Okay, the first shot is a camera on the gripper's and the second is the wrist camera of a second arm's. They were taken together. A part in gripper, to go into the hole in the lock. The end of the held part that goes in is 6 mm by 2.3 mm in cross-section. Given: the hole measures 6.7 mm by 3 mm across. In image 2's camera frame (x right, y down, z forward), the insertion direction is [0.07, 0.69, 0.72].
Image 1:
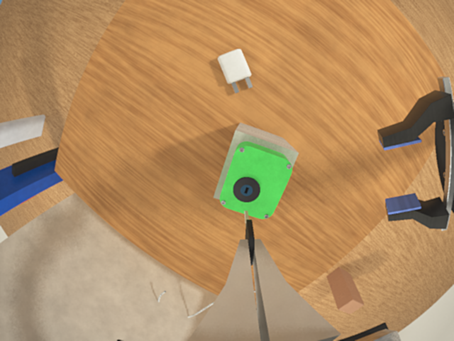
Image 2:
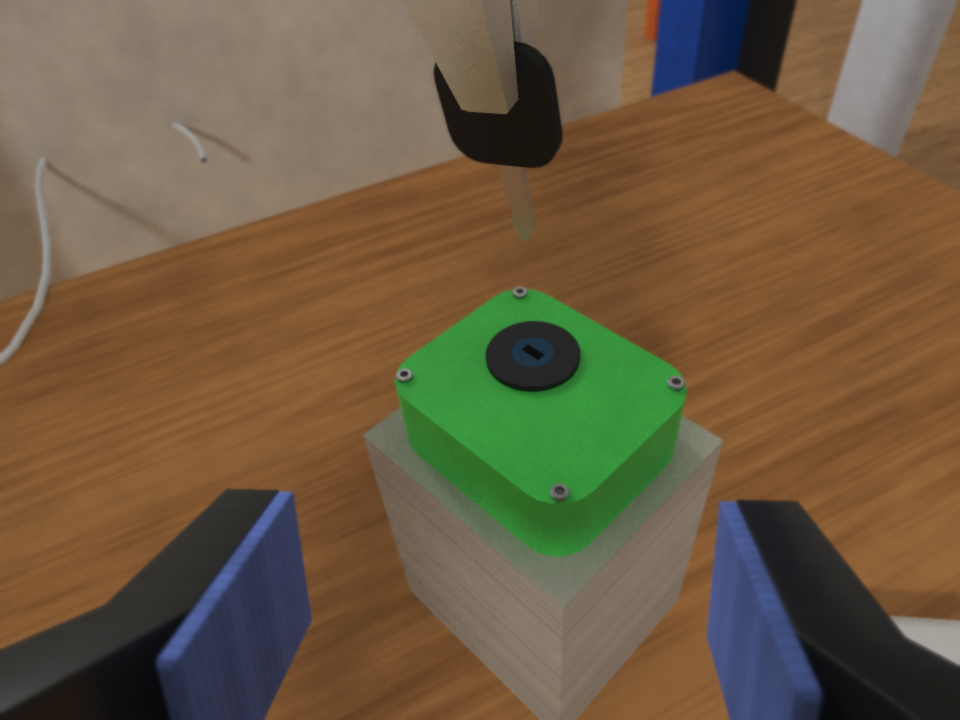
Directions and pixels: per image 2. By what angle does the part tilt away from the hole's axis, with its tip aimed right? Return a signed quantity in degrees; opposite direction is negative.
8
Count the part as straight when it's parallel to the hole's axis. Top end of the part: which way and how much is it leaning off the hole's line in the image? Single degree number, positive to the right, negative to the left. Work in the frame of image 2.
-8°
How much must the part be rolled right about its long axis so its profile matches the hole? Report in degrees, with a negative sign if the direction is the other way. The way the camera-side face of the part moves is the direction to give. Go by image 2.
-18
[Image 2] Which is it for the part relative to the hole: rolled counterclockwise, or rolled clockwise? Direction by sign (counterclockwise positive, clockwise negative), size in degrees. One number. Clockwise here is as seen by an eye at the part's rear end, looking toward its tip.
18
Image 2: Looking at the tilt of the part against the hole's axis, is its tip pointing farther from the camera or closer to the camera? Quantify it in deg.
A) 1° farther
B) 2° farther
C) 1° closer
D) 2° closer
B
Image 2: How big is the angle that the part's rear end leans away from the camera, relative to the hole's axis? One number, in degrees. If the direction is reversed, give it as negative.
-2
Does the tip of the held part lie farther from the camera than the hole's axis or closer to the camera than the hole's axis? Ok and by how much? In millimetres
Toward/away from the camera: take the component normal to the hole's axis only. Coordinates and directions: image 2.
Farther, 0.1 mm
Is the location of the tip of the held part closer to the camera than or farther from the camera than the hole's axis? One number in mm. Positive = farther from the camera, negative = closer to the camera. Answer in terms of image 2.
0.1
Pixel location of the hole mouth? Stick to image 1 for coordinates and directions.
[246, 190]
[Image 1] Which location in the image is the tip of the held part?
[245, 211]
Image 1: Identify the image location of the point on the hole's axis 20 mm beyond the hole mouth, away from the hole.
[246, 199]
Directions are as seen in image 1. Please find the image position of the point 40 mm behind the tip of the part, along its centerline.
[249, 248]
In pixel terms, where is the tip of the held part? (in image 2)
[526, 237]
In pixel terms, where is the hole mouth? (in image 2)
[532, 352]
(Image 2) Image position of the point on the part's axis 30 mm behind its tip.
[502, 127]
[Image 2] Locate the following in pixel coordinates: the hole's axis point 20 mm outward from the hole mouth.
[531, 299]
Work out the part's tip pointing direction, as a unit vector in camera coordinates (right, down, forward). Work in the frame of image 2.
[0.21, 0.65, 0.73]
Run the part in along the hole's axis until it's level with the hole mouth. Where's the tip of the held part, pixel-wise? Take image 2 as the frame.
[529, 351]
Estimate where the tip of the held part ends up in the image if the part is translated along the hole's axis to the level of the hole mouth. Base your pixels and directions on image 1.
[246, 191]
